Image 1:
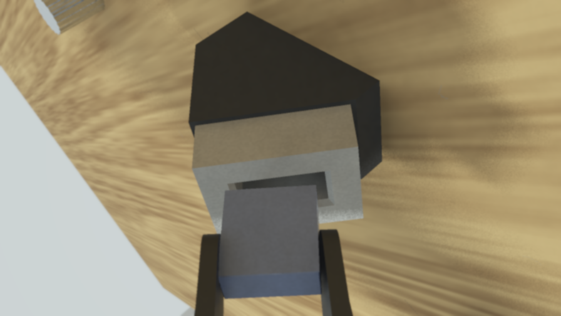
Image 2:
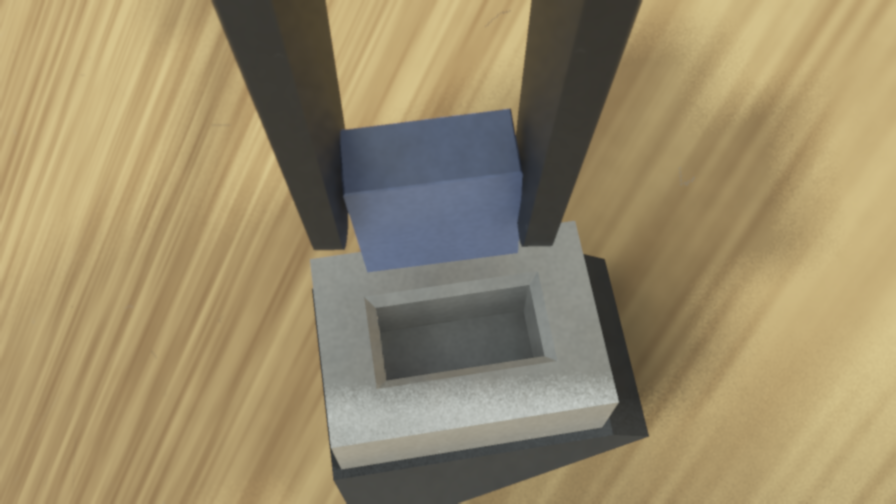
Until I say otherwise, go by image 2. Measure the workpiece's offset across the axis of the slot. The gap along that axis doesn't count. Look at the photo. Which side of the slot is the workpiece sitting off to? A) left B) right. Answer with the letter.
A

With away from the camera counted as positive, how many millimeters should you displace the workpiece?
-10 mm

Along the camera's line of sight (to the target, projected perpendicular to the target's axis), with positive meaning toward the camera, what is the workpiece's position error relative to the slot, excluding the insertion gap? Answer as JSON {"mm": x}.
{"mm": -10}

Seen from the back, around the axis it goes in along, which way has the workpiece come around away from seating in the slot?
Clockwise

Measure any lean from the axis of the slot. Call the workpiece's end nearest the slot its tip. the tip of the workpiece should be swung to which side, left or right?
left

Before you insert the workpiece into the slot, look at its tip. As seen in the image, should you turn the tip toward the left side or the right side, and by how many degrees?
The left side, 3 degrees

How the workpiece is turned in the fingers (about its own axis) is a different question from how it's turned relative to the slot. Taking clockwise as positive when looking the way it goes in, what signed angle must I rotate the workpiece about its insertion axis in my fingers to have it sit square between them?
6°

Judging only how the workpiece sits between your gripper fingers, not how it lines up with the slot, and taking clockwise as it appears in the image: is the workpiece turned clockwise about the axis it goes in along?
No

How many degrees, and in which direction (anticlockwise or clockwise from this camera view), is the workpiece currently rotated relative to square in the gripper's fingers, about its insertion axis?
6°, anticlockwise
